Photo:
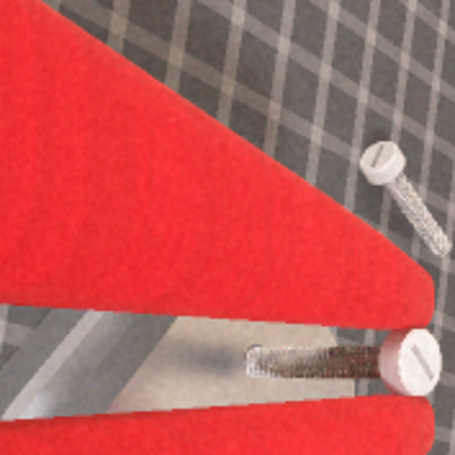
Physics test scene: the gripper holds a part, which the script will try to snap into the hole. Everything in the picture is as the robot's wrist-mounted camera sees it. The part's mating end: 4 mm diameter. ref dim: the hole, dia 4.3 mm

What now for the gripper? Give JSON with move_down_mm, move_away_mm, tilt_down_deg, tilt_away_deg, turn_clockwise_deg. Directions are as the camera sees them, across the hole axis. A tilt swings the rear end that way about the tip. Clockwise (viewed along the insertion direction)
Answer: {"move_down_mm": -0.2, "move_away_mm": 2.2, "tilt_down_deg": 2, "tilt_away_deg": 5, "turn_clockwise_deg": 0}
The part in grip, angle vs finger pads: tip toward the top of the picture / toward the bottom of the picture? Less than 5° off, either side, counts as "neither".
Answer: neither
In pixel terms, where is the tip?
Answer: (255, 362)
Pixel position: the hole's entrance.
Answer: (255, 360)
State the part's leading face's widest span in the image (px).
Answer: 31 px
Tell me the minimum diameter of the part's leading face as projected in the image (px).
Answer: 22 px
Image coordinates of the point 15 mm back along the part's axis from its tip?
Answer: (346, 362)
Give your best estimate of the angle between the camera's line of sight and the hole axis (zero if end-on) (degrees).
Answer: 49°
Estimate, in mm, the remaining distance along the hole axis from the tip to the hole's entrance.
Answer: 2.0 mm
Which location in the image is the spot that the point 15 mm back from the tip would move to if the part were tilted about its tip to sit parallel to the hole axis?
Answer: (352, 366)
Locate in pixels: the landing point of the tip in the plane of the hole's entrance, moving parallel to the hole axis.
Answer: (243, 361)
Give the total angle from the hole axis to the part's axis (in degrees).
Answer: 5°
